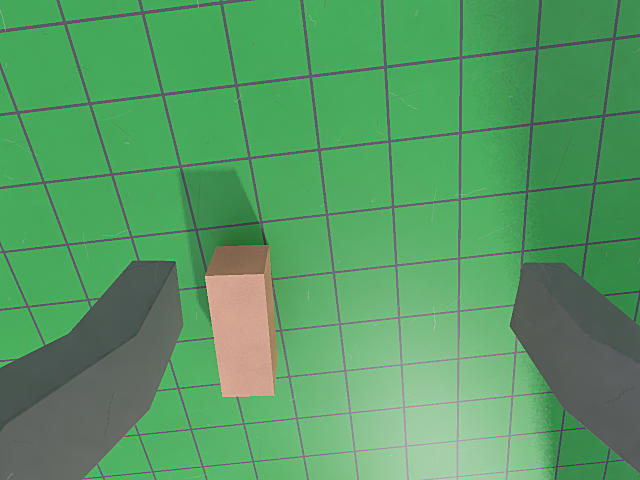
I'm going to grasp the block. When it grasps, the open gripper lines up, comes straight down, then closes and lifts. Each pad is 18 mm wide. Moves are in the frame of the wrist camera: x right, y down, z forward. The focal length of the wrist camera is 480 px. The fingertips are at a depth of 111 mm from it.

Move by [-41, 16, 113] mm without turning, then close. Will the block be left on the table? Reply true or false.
false

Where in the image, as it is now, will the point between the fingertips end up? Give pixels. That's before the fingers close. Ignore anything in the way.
[246, 301]
